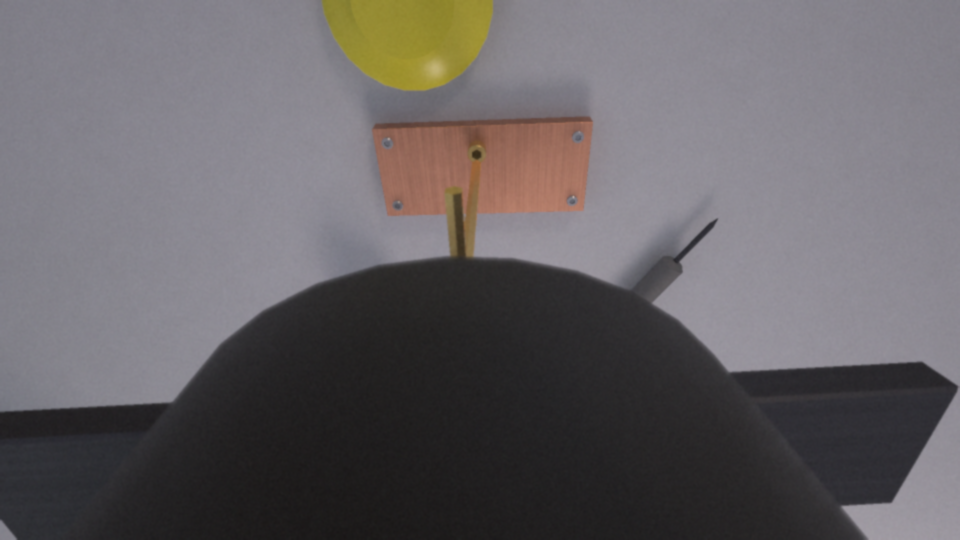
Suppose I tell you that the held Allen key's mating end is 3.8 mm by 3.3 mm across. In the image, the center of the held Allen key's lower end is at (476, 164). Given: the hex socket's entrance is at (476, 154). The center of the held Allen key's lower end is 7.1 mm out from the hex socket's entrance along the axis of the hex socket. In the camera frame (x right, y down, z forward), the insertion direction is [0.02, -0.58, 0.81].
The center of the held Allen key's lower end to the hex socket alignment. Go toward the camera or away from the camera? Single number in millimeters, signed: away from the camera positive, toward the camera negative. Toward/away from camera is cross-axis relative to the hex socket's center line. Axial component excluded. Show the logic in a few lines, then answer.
Tip at (476, 164), hex socket at (476, 154)
Gap along the axis ≈ 7.1 mm
Pushed straight in, it lands at (477, 157)
Its miss has a component of 2.6 px away from the camera
Scale that way ≈ 2.46 px/mm
Offset = 2.6 / 2.46 = 1.1 mm
So: -1.1
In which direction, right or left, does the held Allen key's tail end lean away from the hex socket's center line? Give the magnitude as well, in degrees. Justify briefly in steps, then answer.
Tip at (476, 164)
50 mm back along its center line: (469, 232)
If it were straight, that would be at (472, 231)
The difference has a component of 2.5 px left
At about 3.48 px/mm, that's 2.5 / 3.48 = 0.7 mm
Its tail end leans asin(0.7 / 50) = 1° that way, so its tip points right
So: Left, 1 degree
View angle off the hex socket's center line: 21 degrees
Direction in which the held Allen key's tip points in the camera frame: [0.03, -0.59, 0.81]
